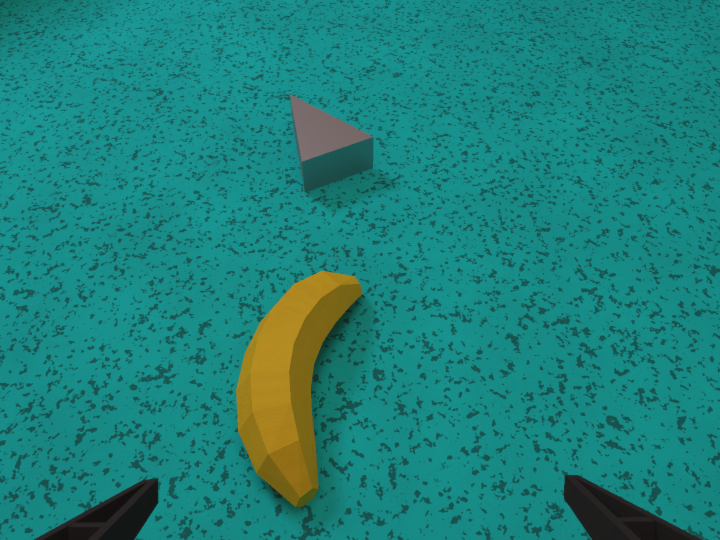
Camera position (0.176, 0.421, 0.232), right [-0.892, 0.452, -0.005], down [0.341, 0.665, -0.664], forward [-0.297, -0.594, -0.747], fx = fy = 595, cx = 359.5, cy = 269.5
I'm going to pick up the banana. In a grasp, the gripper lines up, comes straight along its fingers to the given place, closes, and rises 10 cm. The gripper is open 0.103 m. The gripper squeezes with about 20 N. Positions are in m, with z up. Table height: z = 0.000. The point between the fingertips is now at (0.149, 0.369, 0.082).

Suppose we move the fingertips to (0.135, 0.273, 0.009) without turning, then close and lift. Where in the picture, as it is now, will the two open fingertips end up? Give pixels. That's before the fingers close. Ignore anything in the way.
(179, 350) and (409, 348)

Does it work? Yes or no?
Yes

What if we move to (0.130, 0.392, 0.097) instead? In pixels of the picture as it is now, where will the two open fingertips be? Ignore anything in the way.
(253, 517) and (716, 513)

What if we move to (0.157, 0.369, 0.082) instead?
(128, 504) and (540, 500)

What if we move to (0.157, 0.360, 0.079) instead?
(122, 478) and (515, 474)
